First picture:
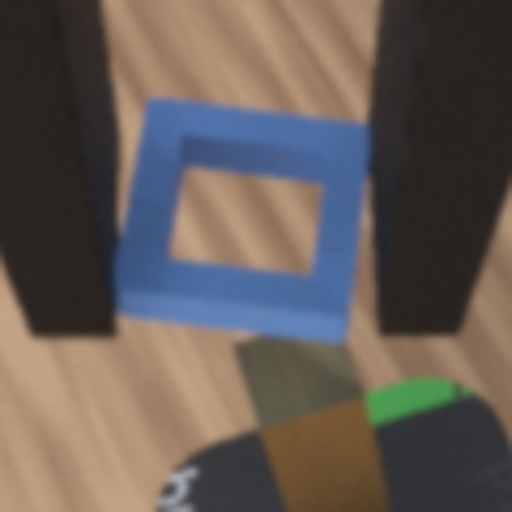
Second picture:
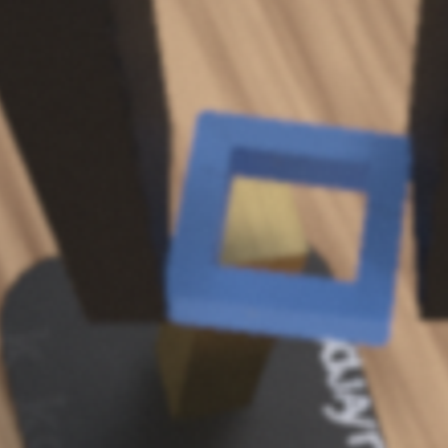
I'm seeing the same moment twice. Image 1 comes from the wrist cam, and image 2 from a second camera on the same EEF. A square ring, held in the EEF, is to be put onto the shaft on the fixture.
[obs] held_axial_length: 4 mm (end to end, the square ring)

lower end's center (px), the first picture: (246, 234)
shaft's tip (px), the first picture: (297, 369)
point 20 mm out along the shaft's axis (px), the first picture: (255, 219)
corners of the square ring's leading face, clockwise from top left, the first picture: (151, 129), (368, 157), (346, 345), (115, 318)
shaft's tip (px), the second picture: (247, 214)
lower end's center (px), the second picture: (292, 242)
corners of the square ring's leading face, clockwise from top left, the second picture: (201, 140), (410, 167), (388, 349), (167, 322)
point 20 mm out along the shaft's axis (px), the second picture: (281, 92)
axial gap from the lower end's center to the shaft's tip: 9 mm
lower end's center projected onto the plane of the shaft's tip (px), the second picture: (276, 289)
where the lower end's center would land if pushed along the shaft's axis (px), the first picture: (266, 301)
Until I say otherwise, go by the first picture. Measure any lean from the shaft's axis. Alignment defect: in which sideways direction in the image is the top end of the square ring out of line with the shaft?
Right
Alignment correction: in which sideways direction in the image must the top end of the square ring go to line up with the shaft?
Left
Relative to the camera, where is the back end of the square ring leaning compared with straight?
Toward the camera
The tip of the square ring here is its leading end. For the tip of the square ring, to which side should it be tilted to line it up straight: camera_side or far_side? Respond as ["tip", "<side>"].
["tip", "camera_side"]
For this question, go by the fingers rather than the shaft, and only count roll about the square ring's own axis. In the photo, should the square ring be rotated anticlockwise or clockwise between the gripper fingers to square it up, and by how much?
It should be rotated 8° anticlockwise between the fingers.
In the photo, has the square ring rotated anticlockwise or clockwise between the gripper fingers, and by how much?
It has rotated 8° clockwise between the fingers.
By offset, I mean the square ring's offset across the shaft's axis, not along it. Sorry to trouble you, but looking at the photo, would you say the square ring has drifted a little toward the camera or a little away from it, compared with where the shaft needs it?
away
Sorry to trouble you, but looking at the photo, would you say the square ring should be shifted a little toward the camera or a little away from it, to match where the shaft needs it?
toward
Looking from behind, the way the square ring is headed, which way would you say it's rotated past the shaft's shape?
Clockwise.
